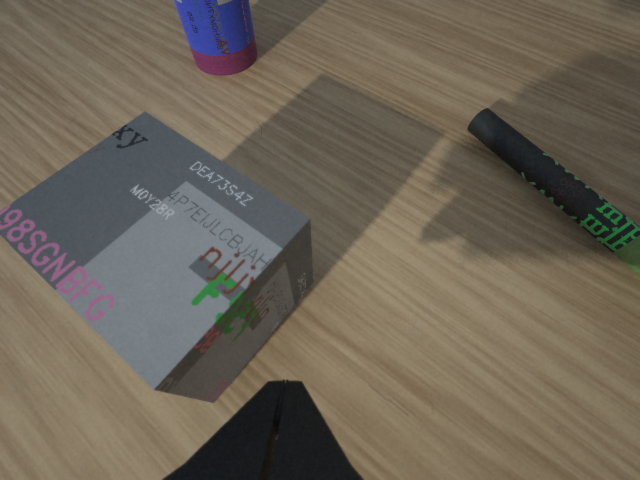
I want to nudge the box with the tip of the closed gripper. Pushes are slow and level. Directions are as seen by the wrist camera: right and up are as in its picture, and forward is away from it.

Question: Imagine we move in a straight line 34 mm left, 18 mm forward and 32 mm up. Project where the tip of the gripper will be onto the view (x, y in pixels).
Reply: (189, 270)

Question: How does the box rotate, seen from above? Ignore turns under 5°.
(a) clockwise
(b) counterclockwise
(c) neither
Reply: c
